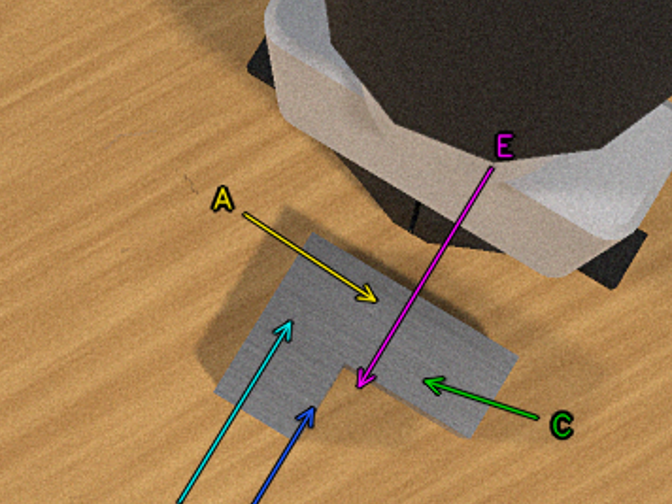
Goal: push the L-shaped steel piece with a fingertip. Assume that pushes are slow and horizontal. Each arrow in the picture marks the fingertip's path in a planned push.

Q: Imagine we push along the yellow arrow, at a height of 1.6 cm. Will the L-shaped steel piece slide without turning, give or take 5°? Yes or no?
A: No
